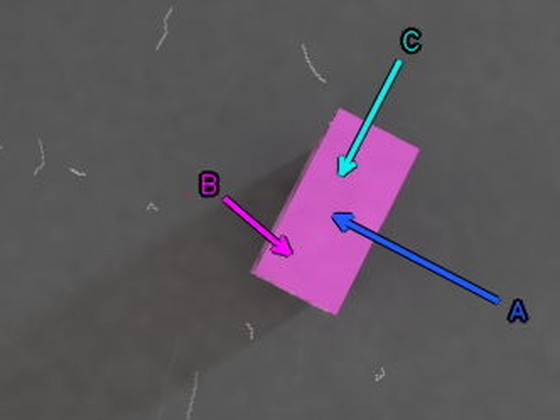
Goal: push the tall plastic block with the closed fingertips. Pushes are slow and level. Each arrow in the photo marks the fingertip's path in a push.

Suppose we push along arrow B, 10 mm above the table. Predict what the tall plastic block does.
It slides, and turns counterclockwise by about 30° (seen from above).
